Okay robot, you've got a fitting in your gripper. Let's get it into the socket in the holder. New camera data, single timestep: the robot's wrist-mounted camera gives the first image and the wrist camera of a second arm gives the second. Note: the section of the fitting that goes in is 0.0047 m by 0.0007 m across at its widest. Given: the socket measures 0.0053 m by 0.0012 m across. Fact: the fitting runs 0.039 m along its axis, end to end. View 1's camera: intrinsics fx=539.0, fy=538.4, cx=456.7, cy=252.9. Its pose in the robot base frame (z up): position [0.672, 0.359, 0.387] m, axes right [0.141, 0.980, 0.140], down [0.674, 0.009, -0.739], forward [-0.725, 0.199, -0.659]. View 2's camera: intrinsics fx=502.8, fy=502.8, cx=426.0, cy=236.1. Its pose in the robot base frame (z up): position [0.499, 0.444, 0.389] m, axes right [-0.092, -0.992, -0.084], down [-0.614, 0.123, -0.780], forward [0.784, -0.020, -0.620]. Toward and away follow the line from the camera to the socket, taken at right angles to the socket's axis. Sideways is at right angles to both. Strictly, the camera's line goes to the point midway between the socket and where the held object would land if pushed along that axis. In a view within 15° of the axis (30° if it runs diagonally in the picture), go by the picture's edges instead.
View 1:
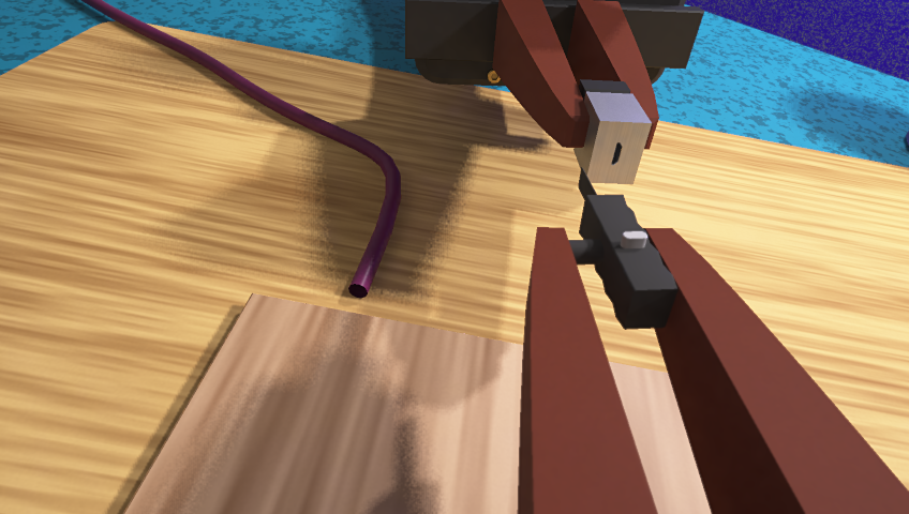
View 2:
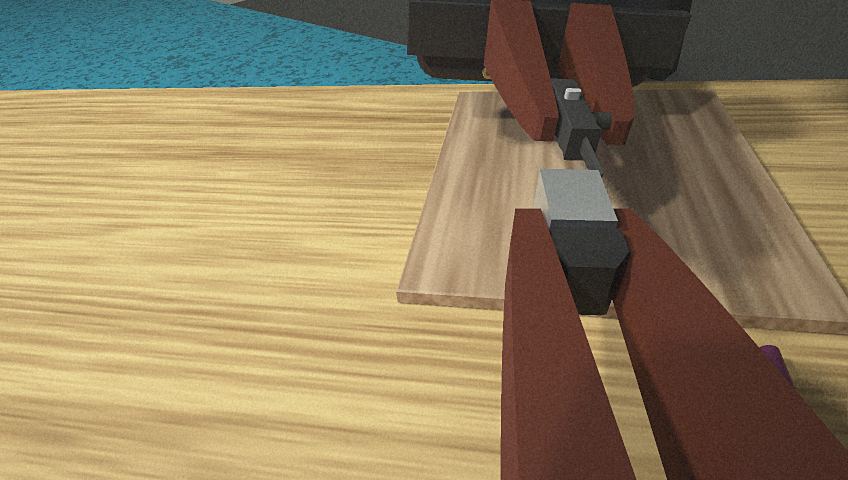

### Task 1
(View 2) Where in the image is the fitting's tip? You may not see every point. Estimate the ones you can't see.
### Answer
(599, 181)

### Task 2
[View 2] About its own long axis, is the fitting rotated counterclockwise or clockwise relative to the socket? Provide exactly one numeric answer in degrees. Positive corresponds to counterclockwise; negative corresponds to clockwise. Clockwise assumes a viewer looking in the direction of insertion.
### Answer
2

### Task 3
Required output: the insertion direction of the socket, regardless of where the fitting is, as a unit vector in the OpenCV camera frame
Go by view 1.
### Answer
[-0.01, -0.63, 0.77]

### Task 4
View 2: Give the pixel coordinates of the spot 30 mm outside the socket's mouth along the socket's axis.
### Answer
(542, 125)

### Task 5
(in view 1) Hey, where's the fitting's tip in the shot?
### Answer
(581, 176)

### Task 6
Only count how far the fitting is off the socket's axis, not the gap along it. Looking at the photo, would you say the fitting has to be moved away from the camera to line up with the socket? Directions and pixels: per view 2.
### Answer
No

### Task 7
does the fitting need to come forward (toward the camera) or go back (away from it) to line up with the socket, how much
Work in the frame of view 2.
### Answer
forward, 4.8 mm

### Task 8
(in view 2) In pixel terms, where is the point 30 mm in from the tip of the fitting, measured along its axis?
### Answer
(566, 109)

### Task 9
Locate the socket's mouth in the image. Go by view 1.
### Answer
(617, 154)

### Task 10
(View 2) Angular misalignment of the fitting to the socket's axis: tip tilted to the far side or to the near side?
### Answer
far side

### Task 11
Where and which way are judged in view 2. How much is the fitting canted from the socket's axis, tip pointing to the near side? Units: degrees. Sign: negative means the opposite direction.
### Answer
-3

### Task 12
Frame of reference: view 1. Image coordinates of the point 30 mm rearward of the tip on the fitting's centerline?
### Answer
(629, 270)

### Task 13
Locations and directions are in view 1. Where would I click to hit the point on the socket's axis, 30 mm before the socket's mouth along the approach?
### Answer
(659, 239)

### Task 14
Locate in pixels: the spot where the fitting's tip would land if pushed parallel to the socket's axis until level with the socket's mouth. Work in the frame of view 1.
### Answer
(573, 156)

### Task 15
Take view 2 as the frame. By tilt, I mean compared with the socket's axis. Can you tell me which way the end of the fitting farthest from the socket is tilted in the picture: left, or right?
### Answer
Left

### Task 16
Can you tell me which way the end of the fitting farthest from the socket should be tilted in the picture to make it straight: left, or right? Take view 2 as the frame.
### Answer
Right

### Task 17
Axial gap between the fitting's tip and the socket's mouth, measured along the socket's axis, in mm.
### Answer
8.4 mm

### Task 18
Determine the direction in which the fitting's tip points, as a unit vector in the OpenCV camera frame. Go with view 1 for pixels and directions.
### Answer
[-0.07, -0.61, 0.79]

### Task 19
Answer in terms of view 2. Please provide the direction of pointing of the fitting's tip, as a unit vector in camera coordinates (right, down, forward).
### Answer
[0.02, 0.68, -0.73]

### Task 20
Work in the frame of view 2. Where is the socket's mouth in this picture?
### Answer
(561, 201)

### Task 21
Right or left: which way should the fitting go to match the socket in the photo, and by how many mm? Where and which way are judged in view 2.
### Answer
Left, 7.9 mm

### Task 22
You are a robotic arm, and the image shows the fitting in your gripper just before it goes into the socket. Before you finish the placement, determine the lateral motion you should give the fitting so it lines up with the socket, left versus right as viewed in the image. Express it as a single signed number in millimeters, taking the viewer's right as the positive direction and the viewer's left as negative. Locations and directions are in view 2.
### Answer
-7.9 mm

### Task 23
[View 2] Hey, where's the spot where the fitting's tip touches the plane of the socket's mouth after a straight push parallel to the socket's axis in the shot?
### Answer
(608, 206)
